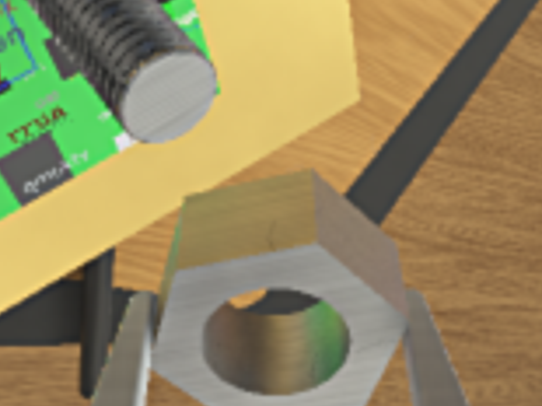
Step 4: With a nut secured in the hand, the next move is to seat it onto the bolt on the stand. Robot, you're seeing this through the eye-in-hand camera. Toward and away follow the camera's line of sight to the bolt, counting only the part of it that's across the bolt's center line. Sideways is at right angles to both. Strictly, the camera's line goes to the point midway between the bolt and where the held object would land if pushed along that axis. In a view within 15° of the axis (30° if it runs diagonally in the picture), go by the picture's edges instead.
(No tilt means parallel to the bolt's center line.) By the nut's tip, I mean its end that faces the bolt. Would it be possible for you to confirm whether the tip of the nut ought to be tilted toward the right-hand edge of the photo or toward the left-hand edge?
It ought to be tilted toward the left-hand edge.

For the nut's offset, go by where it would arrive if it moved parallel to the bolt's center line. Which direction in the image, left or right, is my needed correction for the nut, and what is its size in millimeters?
Right, 4 mm

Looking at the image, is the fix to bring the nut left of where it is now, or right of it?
The fix is to bring it right.

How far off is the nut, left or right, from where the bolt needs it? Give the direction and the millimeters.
4 mm left

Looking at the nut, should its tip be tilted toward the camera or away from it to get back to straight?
toward

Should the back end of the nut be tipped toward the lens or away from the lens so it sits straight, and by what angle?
Away from the lens, 24°

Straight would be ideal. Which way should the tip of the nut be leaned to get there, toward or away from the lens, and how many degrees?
Toward the lens, 24°

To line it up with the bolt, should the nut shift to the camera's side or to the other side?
the camera's side

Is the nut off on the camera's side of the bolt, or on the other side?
the other side

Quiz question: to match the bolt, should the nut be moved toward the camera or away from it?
Toward it
